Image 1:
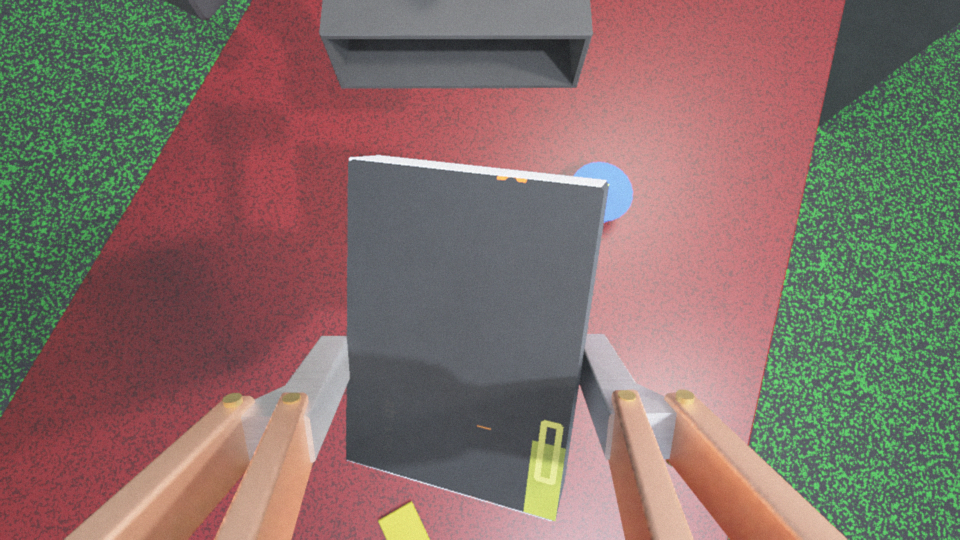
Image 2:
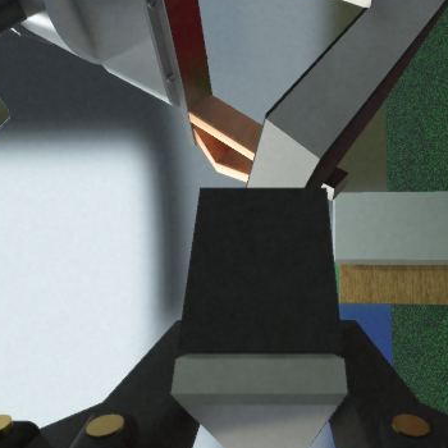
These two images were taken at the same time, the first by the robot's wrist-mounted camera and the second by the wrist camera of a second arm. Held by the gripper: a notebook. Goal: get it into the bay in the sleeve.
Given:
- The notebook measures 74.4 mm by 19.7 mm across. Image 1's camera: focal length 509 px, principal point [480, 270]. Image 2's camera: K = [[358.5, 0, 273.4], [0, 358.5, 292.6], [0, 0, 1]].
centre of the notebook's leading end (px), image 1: [478, 169]
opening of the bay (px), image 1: [457, 63]
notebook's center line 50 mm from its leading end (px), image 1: [465, 327]
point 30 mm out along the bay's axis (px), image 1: [457, 148]
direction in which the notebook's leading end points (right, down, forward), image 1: [0.08, -0.96, -0.28]
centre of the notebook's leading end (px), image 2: [265, 207]
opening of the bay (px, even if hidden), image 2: [266, 287]
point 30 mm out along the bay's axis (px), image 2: [267, 211]
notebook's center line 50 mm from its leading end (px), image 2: [332, 123]
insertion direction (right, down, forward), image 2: [0.00, 0.87, -0.49]
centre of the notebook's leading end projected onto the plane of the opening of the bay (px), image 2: [263, 297]
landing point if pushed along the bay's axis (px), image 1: [477, 61]

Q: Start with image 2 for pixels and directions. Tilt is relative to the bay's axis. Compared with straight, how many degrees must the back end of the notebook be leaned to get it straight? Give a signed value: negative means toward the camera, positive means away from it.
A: +7°

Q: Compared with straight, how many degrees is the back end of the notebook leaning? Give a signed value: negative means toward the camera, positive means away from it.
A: -7°

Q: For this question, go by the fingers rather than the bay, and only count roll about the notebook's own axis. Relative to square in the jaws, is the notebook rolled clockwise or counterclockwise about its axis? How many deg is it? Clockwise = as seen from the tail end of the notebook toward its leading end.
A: counterclockwise, 18°

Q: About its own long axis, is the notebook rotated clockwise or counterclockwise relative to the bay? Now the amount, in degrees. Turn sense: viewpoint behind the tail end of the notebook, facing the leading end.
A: counterclockwise, 17°

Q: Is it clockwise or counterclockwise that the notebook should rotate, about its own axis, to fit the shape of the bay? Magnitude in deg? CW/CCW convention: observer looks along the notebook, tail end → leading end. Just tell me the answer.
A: clockwise, 17°

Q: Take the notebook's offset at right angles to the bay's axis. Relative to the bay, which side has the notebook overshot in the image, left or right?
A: Left

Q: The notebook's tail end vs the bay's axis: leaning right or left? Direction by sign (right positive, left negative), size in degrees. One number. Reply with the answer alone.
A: 33

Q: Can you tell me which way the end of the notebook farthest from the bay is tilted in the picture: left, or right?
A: Right

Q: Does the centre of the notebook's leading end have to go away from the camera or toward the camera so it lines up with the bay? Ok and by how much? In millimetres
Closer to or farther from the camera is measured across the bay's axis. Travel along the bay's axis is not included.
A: toward, 6.2 mm

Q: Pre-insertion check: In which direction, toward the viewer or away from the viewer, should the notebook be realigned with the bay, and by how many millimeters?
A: Toward the viewer, 6.2 mm

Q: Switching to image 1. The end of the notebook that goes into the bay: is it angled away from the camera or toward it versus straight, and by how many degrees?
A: Toward the camera, 33°

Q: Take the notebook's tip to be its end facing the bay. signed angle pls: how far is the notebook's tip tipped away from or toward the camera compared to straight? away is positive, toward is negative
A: -33°

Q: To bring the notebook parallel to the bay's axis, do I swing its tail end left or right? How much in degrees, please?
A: right, 4°

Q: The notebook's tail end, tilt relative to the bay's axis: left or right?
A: left
